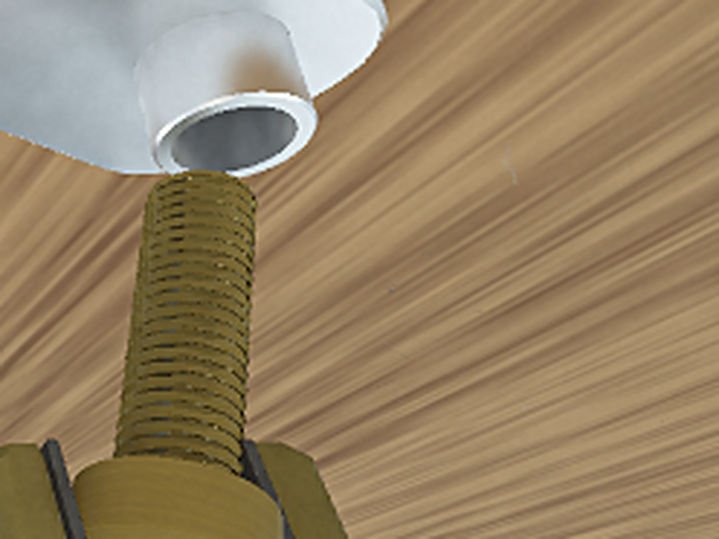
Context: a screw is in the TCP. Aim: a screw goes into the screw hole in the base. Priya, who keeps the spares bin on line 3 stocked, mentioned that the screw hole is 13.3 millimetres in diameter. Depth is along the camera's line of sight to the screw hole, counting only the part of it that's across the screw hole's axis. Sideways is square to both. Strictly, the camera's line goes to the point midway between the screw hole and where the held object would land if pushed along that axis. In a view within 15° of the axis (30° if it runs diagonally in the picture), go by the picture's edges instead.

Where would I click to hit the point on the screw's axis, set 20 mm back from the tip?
(188, 327)

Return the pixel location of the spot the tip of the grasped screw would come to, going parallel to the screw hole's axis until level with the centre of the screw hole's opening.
(191, 162)

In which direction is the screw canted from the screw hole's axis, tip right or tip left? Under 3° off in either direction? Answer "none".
Right

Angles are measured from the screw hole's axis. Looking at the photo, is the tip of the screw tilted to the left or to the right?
To the right.

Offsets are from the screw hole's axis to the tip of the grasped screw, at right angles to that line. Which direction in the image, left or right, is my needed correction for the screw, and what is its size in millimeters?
Right, 4.8 mm

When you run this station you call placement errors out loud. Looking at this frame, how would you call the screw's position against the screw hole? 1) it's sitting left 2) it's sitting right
1

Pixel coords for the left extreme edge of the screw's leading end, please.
(148, 204)

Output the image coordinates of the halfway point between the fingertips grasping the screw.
(136, 451)

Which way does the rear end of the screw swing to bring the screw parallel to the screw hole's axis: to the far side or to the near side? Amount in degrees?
Far side, 11°

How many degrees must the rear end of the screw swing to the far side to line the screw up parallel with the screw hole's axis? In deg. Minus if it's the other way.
11

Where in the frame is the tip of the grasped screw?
(200, 199)

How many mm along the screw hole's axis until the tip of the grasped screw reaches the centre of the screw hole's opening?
5.9 mm

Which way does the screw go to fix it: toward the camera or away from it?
Toward the camera, 2.4 mm.

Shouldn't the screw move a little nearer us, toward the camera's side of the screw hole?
Yes

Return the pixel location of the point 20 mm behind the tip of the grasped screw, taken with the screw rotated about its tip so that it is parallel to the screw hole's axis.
(235, 340)

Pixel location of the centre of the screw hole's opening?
(232, 141)

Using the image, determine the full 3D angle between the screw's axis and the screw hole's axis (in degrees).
16°
